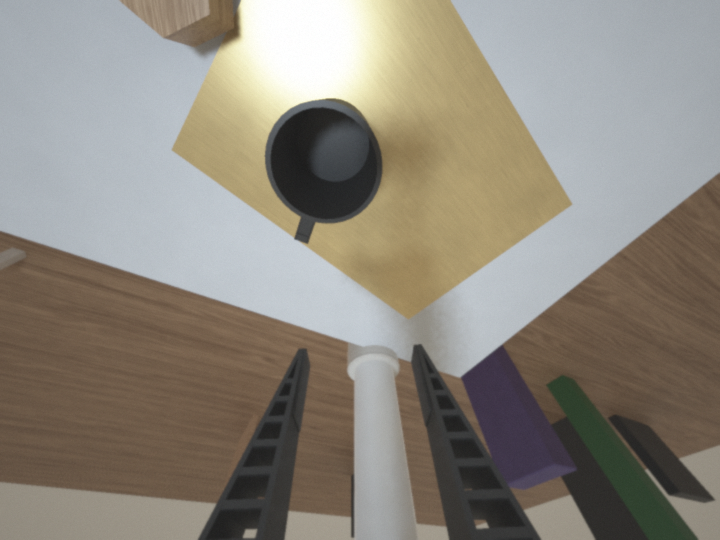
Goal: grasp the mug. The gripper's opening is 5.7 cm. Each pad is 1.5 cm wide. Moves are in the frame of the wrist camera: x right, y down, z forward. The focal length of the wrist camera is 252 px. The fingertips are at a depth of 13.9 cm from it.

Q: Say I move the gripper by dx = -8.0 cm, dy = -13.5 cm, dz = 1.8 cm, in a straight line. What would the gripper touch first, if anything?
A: The mug

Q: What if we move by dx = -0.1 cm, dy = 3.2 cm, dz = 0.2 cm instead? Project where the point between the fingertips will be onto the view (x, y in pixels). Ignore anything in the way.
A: (358, 411)

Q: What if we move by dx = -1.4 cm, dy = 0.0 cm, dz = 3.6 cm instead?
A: (340, 337)

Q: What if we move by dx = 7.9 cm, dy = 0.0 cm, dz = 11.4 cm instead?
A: (439, 316)

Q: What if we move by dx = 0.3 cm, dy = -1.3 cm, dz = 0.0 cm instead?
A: (366, 331)
